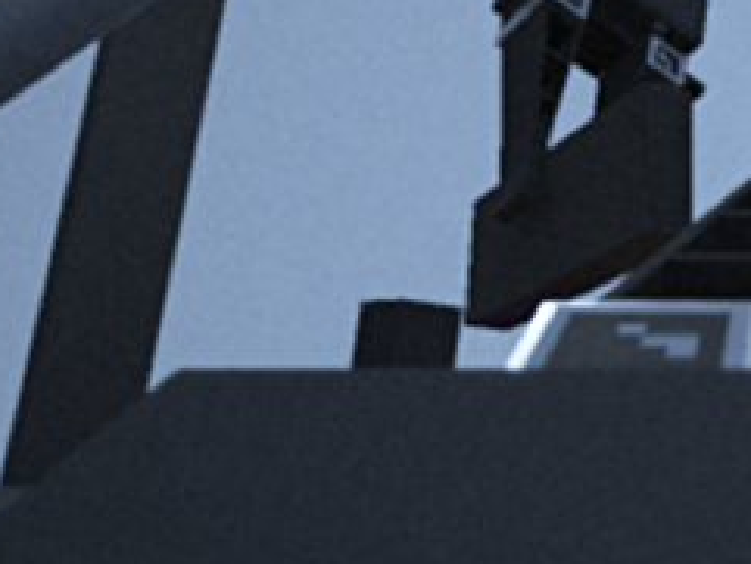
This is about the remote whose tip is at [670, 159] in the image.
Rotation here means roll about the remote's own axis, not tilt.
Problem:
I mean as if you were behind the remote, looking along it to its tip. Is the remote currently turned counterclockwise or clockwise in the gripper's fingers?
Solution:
clockwise

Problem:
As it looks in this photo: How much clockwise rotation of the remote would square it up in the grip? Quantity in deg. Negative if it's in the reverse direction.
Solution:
18.3

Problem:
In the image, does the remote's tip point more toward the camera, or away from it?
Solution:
toward
